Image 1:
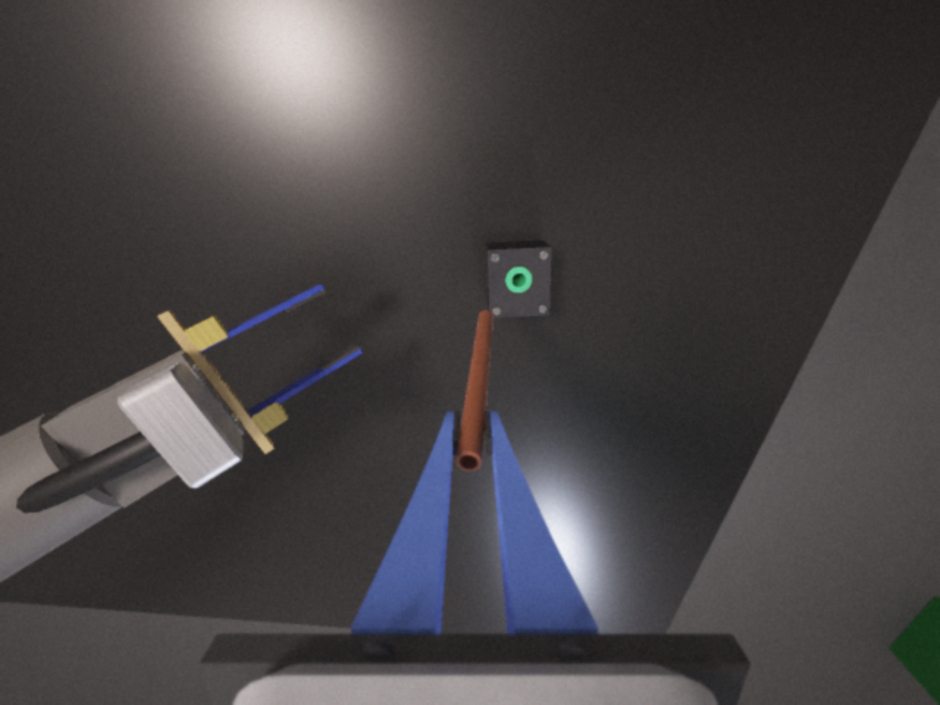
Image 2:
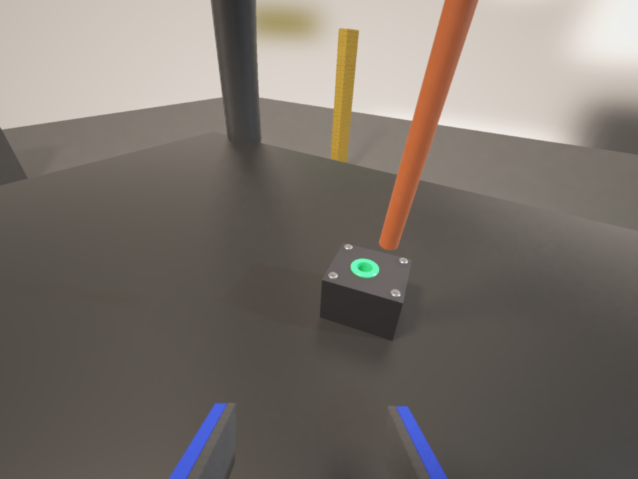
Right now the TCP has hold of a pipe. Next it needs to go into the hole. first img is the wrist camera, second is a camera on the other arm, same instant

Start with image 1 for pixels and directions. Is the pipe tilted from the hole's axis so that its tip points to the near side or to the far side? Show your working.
If it were straight, the pipe would be seen about 19° from end-on
It's seen about 23° from end-on
Its tail end leans 23 - 19 = 4° to the far side, so its tip points to the near side
Answer: Near side
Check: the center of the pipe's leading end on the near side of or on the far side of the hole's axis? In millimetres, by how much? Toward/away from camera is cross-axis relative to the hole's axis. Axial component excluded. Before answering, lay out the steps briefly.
Image 1: tip at [486, 316], hole at [518, 280]
Image 2: tip at [388, 243], hole at [364, 267]
Let g be the gap along the axis, d the offset away from image 1's camera, and s the offset to the right in image 1
s ≈ -28.8 mm
In image 1 it looks 11.9 mm out along the axis: 0.26 g + 0.95 d + 0.18 s = 11.9
In image 2 it looks 13.9 mm out along the axis: 0.79 g + 0.06 d + 0.61 s = 13.9
Solving: g = 39.3 mm, d = 7.2 mm
Answer: 7.2 mm to the far side
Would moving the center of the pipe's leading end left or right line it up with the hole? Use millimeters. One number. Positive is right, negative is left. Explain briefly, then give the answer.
Tip at [486, 316], hole at [518, 280]
Gap along the axis ≈ 39.5 mm
Pushed straight in, it lands at [484, 300]
Its miss has a component of 38.9 px left
Scale that way ≈ 1.35 px/mm
Offset = 38.9 / 1.35 = 28.8 mm
Answer: +28.8
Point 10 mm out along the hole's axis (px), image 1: [520, 283]
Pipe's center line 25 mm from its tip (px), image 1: [484, 333]
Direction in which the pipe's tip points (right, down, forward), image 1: [0.08, -0.47, 0.88]
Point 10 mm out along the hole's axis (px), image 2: [366, 255]
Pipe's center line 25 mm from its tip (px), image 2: [400, 203]
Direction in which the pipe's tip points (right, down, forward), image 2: [-0.08, 0.76, 0.64]
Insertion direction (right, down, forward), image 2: [-0.04, 0.83, 0.55]
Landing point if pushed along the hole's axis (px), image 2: [377, 298]
